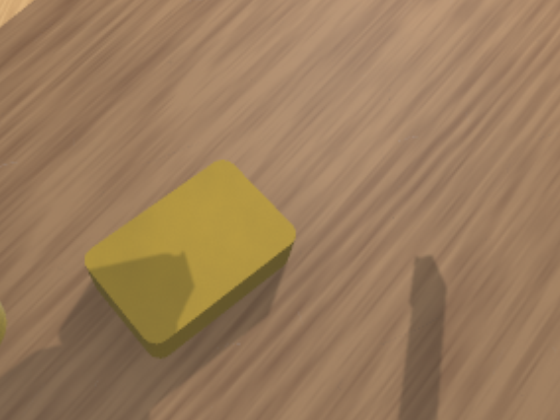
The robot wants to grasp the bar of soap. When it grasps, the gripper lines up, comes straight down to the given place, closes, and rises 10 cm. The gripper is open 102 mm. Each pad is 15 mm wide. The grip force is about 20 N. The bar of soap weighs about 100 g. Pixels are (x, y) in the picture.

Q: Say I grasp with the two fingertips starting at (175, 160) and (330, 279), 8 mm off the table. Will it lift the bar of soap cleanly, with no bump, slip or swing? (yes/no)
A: yes
